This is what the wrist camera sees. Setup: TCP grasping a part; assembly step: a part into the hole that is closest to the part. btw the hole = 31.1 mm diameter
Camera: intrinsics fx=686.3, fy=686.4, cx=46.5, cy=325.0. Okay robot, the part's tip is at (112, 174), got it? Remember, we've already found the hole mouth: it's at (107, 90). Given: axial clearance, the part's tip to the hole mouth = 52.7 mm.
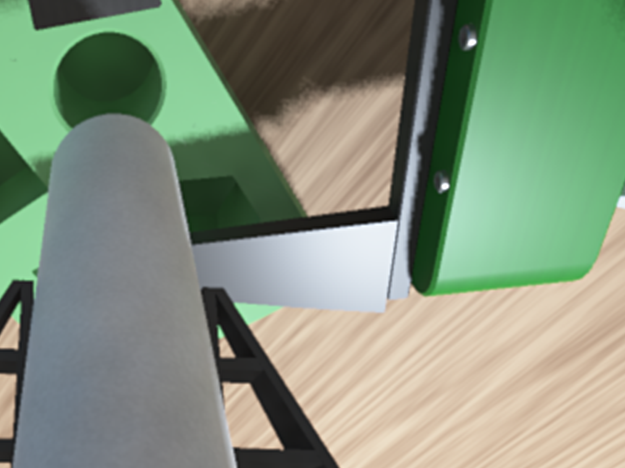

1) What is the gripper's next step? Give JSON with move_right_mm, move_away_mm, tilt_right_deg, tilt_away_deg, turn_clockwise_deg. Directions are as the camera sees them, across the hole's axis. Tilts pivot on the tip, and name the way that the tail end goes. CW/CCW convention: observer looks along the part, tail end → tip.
{"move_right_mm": -0.6, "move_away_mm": -1.1, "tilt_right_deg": 0, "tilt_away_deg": 0, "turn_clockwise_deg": 0}
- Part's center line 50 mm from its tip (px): (116, 304)
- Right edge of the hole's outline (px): (162, 86)
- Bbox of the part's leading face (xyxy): [51, 114, 173, 227]
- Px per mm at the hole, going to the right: 3.5
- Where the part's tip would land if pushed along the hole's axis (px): (109, 93)
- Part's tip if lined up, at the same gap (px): (109, 169)
